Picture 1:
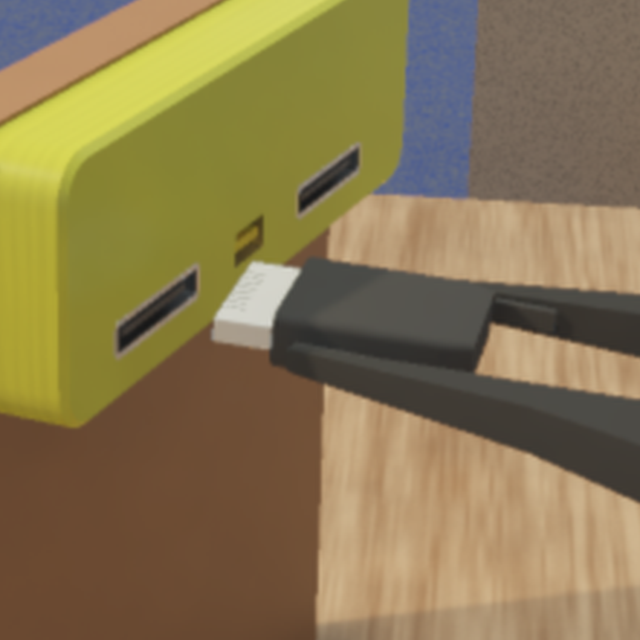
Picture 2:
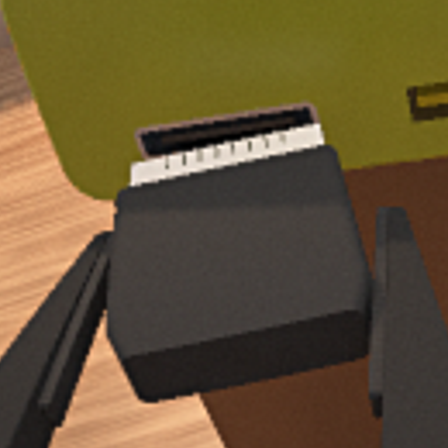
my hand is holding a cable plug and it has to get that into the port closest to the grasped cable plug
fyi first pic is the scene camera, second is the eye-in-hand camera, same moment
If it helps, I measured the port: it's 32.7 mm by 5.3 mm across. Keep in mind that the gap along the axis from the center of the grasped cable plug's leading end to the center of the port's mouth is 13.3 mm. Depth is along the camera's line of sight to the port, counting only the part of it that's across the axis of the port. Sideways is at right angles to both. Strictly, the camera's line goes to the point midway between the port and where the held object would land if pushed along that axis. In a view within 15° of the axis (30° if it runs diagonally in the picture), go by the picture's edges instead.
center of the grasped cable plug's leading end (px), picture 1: (232, 300)
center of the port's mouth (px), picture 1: (158, 310)
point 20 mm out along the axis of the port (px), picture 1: (257, 329)
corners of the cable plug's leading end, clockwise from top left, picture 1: (252, 261), (250, 284), (212, 341), (214, 317)
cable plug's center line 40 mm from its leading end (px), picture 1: (447, 334)
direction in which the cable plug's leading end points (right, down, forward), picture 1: [-0.98, -0.16, 0.09]
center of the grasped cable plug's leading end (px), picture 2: (227, 154)
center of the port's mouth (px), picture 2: (225, 132)
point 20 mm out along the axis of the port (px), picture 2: (203, 195)
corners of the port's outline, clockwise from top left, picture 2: (138, 133), (309, 106), (316, 132), (147, 157)
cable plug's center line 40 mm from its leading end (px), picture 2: (242, 322)
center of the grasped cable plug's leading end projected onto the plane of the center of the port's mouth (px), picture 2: (240, 115)
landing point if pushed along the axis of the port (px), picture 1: (167, 287)

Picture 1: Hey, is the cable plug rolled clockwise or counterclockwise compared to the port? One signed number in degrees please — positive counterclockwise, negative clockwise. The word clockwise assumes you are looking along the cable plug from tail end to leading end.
-3

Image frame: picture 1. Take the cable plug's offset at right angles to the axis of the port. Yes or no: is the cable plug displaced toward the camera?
No

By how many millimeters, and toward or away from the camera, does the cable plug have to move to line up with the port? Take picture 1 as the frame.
2 mm toward the camera.

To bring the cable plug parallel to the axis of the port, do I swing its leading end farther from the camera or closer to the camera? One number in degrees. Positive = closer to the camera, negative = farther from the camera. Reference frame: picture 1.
-12

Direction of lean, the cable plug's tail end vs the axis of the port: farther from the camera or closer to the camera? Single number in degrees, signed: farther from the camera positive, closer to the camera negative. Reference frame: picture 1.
12
